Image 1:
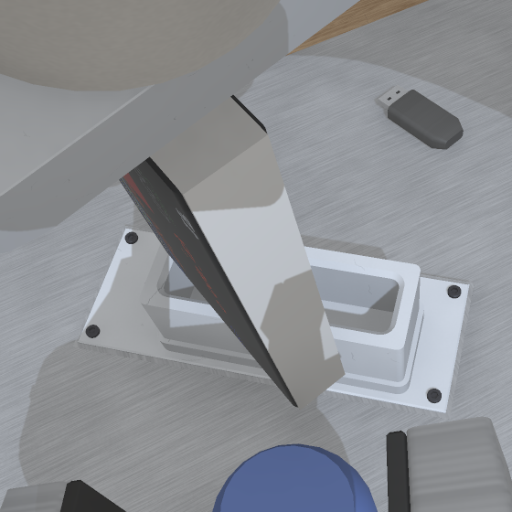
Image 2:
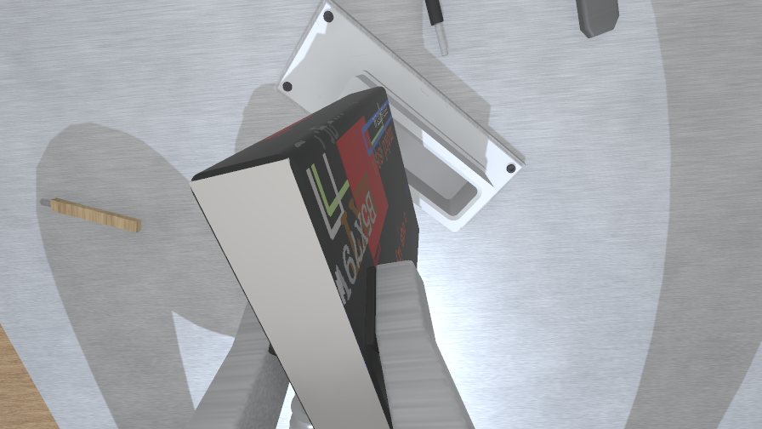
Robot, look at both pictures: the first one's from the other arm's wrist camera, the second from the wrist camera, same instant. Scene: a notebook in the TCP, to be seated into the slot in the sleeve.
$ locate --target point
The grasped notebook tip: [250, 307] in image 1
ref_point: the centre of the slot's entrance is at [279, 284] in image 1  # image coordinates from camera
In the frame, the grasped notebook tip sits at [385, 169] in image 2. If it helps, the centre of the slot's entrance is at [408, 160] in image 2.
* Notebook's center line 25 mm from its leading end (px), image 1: [233, 274]
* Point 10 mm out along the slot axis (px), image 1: [275, 270]
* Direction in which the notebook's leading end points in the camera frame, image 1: [0.10, 0.40, 0.91]
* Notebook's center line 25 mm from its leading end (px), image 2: [379, 184]
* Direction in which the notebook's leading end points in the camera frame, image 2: [0.12, -0.43, 0.90]
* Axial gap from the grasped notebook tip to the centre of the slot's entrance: 0.9 mm
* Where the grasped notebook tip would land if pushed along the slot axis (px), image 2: [385, 168]
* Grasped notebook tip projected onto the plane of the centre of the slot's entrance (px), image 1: [251, 308]
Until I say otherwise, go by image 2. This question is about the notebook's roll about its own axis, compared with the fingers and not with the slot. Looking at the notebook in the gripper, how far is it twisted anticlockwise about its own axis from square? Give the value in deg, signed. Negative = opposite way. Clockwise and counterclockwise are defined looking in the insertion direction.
-1
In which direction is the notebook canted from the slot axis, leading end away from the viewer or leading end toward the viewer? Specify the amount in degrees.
Toward, 1 deg
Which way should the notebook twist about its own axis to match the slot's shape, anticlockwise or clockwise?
Anticlockwise
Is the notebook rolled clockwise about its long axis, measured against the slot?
Yes
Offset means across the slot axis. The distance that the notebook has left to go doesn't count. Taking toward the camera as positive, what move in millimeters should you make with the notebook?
6.0 mm
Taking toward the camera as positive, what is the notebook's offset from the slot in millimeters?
-6.0 mm
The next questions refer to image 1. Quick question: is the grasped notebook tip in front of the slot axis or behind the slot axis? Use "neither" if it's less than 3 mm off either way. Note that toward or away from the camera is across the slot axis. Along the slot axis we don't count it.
In front
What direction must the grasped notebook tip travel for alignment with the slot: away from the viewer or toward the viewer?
Away
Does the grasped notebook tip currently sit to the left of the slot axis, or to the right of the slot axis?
Left
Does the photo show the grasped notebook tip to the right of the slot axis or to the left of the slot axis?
Left
